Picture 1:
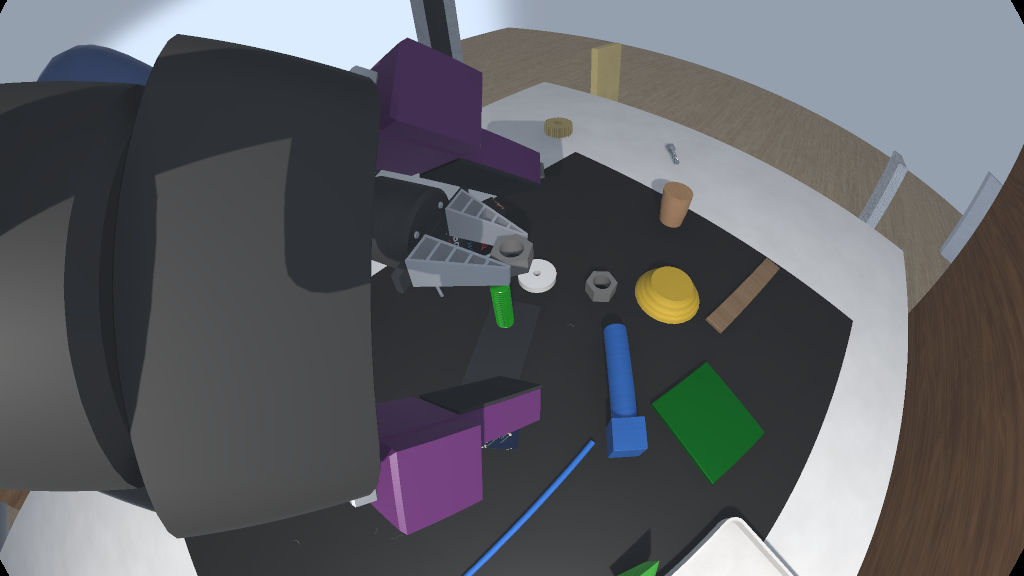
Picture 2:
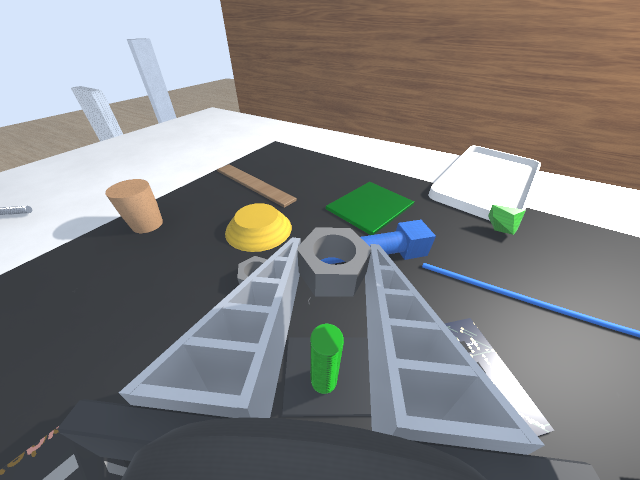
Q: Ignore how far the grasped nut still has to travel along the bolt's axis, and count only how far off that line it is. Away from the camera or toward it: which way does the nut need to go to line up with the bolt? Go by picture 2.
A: toward
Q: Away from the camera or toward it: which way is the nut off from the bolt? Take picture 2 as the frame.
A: away
